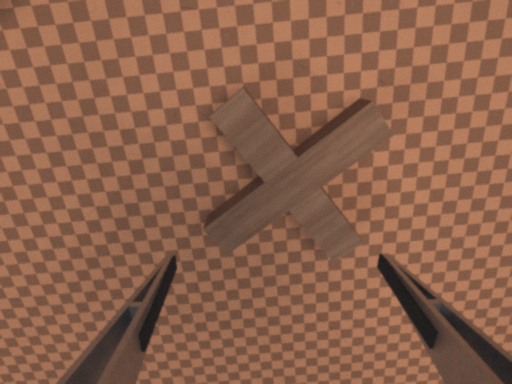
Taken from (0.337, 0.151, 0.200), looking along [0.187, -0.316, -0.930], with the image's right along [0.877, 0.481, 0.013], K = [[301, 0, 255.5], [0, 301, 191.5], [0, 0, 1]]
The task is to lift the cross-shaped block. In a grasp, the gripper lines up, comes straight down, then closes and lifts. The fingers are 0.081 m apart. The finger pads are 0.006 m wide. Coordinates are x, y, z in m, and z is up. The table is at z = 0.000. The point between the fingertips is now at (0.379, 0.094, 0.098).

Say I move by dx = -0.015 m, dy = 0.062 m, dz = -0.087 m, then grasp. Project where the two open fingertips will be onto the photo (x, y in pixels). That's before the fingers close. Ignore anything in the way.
(229, 88) and (364, 88)

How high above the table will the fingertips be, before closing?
0.011 m

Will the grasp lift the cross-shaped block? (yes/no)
no
